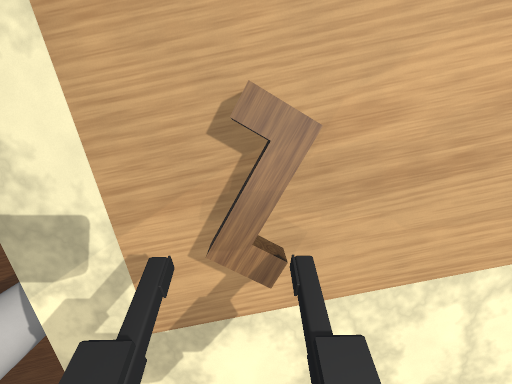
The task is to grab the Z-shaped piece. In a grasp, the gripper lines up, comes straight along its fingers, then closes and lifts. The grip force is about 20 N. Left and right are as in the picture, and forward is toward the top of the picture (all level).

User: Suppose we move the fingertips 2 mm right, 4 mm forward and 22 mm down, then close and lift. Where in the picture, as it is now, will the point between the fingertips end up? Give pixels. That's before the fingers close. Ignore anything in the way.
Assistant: (236, 238)

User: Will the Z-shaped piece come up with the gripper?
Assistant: Yes.
